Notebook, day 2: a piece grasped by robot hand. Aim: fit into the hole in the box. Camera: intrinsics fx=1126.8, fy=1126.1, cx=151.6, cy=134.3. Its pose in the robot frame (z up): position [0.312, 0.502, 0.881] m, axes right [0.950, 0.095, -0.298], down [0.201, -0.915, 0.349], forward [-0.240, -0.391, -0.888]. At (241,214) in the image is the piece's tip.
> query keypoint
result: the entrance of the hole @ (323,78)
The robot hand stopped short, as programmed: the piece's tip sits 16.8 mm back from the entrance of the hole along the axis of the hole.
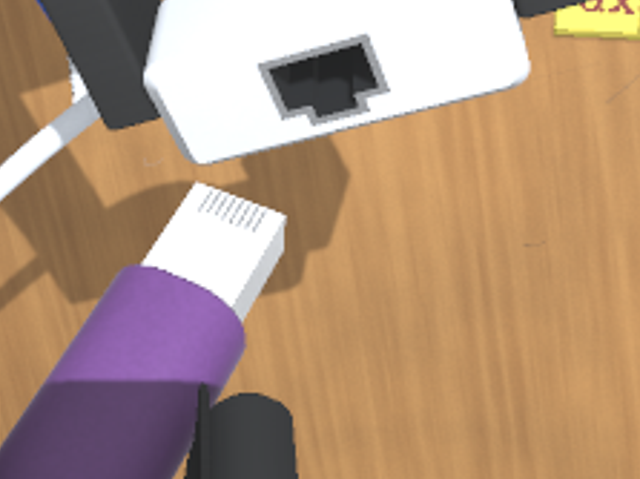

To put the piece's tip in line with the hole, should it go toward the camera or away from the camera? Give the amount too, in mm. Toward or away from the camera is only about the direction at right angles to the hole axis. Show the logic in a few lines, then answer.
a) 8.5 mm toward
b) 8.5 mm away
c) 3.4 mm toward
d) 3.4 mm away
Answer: Leading end at (241,214), hole at (323,78)
Gap along the axis ≈ 16.8 mm
Pushed straight in, it lands at (249,126)
Its miss has a component of 52.4 px away from the camera
Scale that way ≈ 6.14 px/mm
Offset = 52.4 / 6.14 = 8.5 mm
=> a

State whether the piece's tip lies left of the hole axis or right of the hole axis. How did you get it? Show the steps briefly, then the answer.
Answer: Leading end at (241,214), hole at (323,78)
Gap along the axis ≈ 16.8 mm
Pushed straight in, it lands at (249,126)
Its miss has a component of 70.3 px left
Scale that way ≈ 7.83 px/mm
Offset = 70.3 / 7.83 = 9.0 mm
=> left

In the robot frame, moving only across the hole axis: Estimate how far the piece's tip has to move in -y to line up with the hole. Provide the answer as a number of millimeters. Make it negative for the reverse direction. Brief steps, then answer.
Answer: Move right ≈ 9.0 mm, along [0.98, 0.08, -0.17]
Move away from the camera ≈ -8.5 mm, along [0.03, -0.95, -0.30]
y: 9.0 × 0.08 + -8.5 × -0.95 = 8.8 mm
=> -8.8

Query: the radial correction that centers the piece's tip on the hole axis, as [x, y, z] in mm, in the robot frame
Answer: [8.6, 8.9, 1.1]

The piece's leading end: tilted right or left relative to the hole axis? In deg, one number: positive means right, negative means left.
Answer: 22

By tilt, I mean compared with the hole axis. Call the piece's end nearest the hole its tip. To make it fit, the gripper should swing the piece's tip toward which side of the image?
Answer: Left

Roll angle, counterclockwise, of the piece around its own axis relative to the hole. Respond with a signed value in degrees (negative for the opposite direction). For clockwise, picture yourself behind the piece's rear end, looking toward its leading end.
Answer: -23

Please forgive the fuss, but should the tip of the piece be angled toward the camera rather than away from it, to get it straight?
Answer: No

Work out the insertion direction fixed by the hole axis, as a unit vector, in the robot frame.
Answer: [-0.19, 0.29, -0.94]

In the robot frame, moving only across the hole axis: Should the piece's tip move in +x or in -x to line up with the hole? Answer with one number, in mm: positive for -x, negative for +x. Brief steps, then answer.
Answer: Move right ≈ 9.0 mm, along [0.98, 0.08, -0.17]
Move away from the camera ≈ -8.5 mm, along [0.03, -0.95, -0.30]
x: 9.0 × 0.98 + -8.5 × 0.03 = 8.6 mm
=> -8.6

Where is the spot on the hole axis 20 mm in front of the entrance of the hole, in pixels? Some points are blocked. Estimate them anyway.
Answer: (321,184)

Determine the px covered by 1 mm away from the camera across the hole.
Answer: 6.4

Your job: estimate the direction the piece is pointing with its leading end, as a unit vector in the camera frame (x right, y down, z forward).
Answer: [0.48, -0.67, 0.56]

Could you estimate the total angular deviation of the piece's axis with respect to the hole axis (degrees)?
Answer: 24°

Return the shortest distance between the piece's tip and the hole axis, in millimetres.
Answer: 12.4 mm
